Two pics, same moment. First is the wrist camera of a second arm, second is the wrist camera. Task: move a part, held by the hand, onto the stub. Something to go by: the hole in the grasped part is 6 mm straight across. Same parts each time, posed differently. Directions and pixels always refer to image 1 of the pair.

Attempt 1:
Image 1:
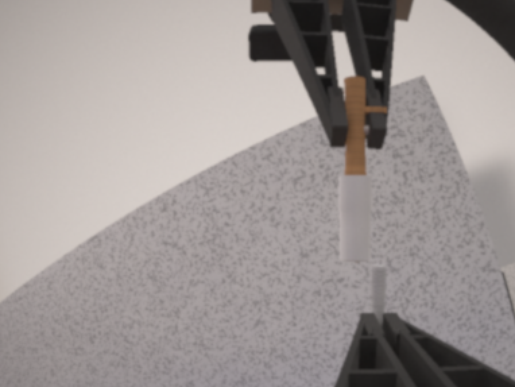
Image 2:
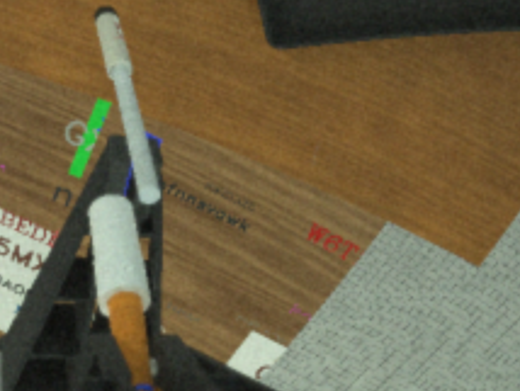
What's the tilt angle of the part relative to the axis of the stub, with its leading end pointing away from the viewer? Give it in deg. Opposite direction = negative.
0

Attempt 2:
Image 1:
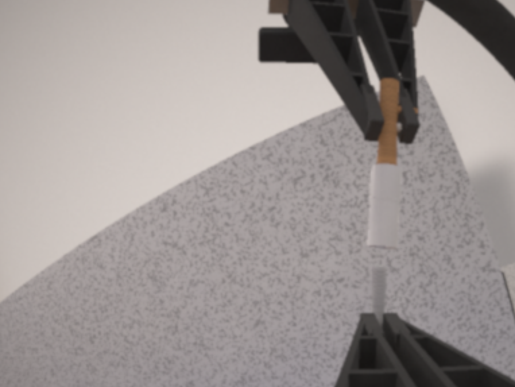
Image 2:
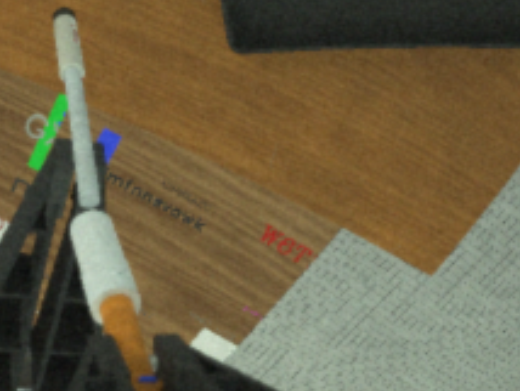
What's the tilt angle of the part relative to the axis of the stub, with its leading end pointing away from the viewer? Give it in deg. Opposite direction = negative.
-10

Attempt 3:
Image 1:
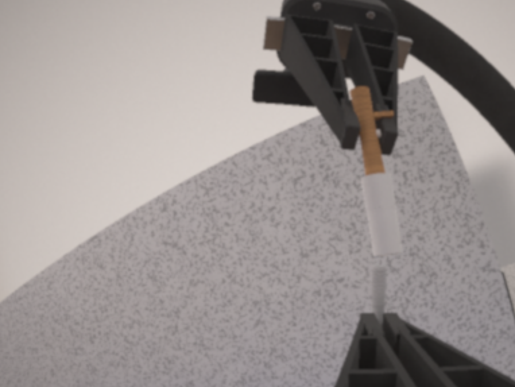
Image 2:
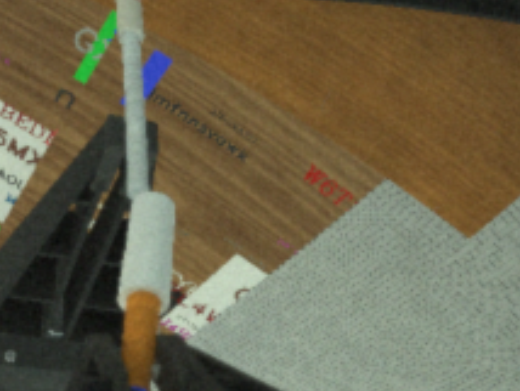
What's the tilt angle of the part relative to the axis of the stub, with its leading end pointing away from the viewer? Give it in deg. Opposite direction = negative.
-6
